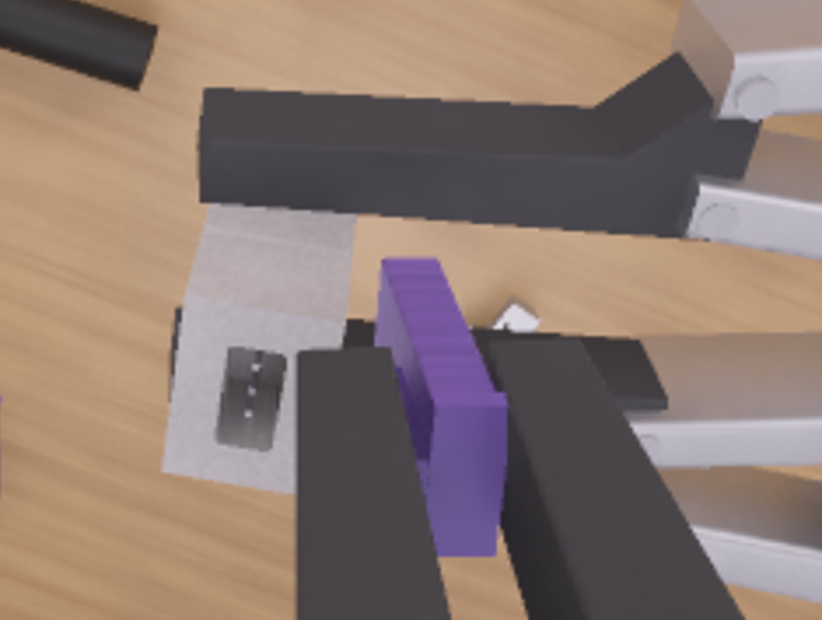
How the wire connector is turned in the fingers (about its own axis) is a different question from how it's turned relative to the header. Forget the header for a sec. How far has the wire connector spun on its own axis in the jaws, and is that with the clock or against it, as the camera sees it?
4.7 degrees with the clock
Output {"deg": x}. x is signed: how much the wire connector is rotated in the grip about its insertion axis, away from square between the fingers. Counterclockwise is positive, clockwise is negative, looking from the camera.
{"deg": -4.7}
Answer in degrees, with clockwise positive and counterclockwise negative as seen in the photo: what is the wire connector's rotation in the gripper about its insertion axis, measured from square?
+4.7°
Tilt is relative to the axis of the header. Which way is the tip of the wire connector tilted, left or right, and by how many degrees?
Left, 10.2 degrees
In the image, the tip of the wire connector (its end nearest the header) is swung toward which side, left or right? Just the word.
left
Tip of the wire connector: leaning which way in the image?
Left
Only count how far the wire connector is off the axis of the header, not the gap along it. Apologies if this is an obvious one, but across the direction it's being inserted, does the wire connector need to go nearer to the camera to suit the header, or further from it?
further
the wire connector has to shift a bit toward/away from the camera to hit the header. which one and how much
away, 14.5 mm
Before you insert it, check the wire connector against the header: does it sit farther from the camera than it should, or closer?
Closer
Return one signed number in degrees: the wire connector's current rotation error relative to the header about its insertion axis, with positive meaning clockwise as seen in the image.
-5.0
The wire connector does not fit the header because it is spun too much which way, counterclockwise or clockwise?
counterclockwise
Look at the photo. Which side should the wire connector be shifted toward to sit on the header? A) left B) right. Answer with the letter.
A
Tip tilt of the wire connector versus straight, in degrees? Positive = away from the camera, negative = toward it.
+7.6°
